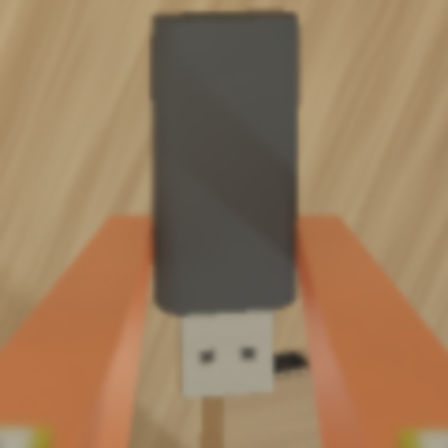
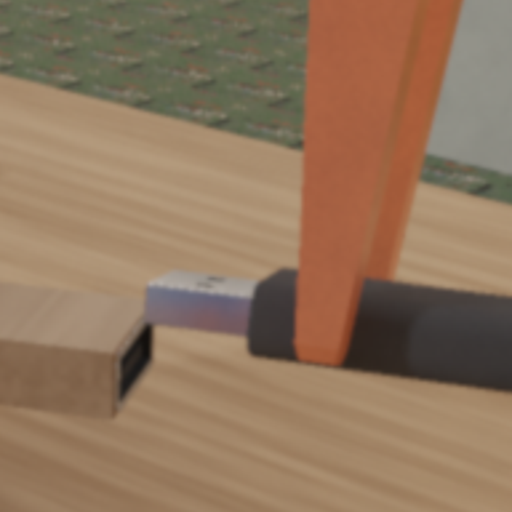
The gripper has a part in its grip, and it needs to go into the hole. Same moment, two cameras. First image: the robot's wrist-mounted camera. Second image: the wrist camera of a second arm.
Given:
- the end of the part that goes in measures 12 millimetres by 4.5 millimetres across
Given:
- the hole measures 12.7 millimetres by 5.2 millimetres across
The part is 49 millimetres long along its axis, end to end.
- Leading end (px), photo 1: [224, 388]
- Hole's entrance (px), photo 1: [263, 366]
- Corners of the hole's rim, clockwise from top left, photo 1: [213, 366], [296, 351], [314, 366], [228, 382]
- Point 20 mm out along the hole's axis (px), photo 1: [266, 227]
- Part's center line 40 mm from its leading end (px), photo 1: [224, 88]
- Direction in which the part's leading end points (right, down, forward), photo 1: [0.01, 0.97, 0.22]
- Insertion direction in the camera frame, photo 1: [0.00, 0.97, 0.24]
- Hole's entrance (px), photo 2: [136, 359]
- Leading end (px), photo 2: [158, 296]
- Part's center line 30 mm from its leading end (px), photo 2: [430, 332]
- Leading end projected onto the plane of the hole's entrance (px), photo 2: [156, 295]
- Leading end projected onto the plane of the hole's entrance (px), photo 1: [224, 390]
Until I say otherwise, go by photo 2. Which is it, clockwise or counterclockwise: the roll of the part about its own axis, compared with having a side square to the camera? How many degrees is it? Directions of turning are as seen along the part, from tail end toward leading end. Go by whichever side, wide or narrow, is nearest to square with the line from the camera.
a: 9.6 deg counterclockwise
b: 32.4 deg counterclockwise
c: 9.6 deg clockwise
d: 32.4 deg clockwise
a
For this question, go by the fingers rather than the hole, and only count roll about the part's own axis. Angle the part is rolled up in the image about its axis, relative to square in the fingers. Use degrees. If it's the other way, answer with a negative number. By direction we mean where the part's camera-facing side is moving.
-10.5
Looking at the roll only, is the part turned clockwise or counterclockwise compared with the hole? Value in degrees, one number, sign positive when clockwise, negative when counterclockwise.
13.4
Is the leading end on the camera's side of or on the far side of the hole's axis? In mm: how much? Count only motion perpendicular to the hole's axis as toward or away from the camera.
Far side, 5.3 mm
